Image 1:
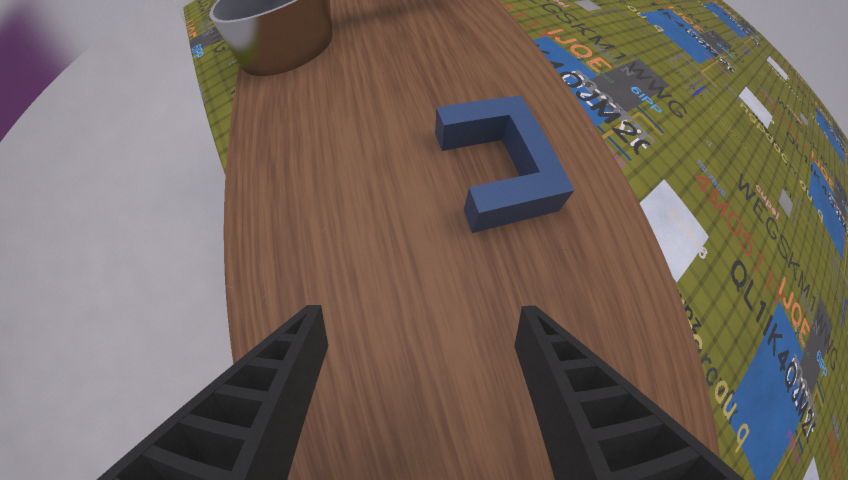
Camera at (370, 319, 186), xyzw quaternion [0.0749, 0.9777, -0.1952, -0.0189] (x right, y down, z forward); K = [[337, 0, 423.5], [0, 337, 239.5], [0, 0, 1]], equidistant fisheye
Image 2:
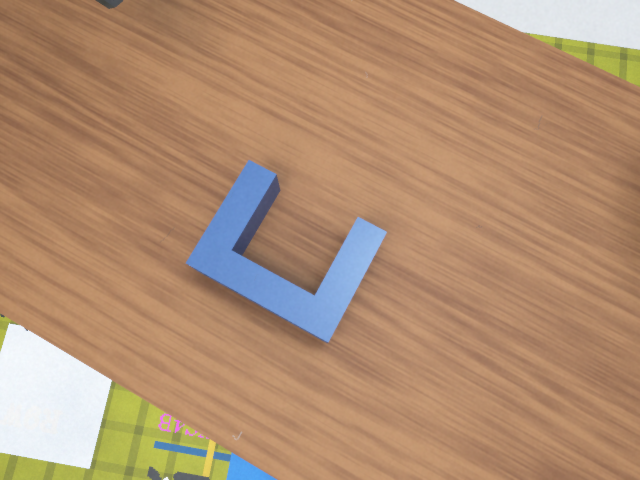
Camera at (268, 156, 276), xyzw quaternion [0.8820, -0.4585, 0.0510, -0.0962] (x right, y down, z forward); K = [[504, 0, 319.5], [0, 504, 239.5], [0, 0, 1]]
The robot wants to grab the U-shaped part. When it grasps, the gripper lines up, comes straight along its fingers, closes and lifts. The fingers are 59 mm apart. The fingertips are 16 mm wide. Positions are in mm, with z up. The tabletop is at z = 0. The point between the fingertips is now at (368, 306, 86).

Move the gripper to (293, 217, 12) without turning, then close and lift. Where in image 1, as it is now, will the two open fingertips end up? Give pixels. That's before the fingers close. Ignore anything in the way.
(471, 180) and (559, 184)

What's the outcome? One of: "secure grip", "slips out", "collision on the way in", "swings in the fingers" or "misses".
collision on the way in

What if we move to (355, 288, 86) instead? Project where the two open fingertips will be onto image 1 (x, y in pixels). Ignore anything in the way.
(359, 265) and (541, 265)

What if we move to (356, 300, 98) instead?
(352, 293) and (562, 291)

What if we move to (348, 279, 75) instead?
(382, 250) and (543, 250)

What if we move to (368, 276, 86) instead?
(319, 236) and (497, 237)

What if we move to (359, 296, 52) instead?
(366, 311) and (510, 310)

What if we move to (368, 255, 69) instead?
(330, 206) and (475, 206)

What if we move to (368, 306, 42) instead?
(352, 340) and (490, 341)
